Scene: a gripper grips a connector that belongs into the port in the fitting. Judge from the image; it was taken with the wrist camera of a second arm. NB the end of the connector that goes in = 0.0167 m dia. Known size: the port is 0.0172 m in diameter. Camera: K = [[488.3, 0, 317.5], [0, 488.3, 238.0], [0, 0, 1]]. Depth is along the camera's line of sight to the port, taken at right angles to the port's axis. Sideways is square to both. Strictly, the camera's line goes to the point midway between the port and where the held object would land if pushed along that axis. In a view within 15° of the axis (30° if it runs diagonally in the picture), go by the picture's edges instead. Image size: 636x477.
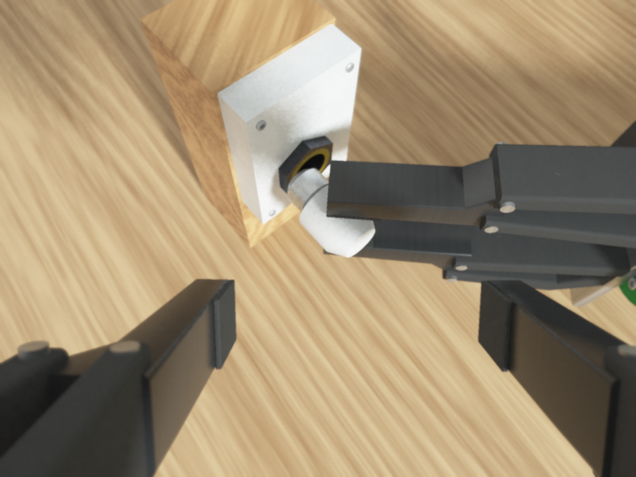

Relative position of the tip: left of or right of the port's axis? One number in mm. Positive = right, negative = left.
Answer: -7
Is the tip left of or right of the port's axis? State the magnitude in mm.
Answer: Left, 7 mm
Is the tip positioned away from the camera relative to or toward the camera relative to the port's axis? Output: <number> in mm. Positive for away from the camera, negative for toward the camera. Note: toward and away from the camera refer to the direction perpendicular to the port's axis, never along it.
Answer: -12
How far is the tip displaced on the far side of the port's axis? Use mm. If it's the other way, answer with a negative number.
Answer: -12
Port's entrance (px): [310, 169]
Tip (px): [299, 180]
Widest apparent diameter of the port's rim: 40 px
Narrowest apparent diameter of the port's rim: 16 px
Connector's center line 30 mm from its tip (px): [348, 231]
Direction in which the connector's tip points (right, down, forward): [-0.66, -0.69, 0.31]
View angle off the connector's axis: 66 degrees
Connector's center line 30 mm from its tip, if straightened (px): [348, 231]
